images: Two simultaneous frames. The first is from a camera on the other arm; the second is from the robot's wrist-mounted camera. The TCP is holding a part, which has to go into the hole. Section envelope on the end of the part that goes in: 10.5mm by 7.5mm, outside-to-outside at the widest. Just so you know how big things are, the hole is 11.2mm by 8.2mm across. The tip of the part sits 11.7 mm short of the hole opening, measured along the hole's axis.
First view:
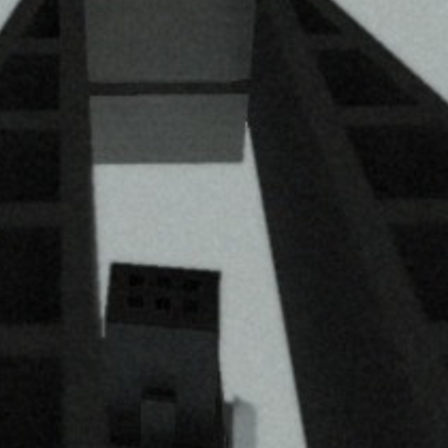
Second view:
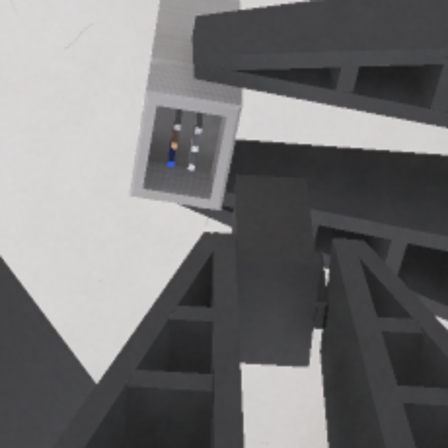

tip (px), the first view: [163, 293]
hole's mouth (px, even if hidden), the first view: [159, 126]
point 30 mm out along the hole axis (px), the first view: [152, 346]
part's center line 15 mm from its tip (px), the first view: [159, 401]
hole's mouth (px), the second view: [184, 153]
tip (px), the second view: [267, 217]
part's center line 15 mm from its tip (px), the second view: [271, 295]
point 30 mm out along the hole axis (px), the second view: [173, 299]
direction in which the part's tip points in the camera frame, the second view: [0.08, -0.48, 0.87]
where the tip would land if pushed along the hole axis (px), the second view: [264, 166]
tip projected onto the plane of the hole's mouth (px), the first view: [167, 198]
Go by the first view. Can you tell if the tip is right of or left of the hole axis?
right
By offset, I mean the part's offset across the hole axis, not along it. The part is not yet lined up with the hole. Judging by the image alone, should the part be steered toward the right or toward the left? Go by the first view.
Toward the left
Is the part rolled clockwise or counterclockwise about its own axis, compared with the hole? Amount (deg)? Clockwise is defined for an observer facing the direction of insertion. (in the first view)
counterclockwise, 7°
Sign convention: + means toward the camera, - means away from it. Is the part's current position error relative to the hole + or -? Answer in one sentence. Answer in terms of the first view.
The error is +.
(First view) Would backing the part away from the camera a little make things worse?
No
